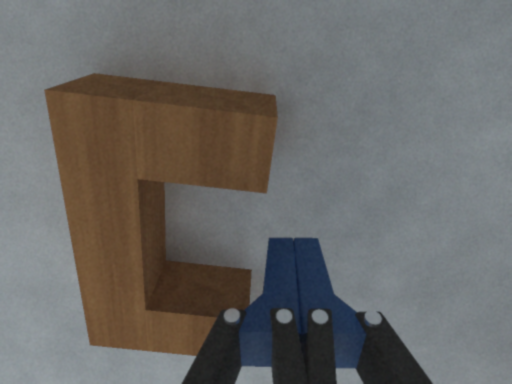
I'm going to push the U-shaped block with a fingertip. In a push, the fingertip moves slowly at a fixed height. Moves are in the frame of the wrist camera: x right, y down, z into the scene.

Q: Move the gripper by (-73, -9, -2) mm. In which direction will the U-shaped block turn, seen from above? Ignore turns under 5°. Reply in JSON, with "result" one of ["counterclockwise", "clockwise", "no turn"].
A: {"result": "no turn"}

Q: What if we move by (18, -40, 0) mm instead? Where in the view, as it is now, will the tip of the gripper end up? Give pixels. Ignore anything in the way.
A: (337, 153)

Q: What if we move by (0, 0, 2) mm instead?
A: (291, 254)
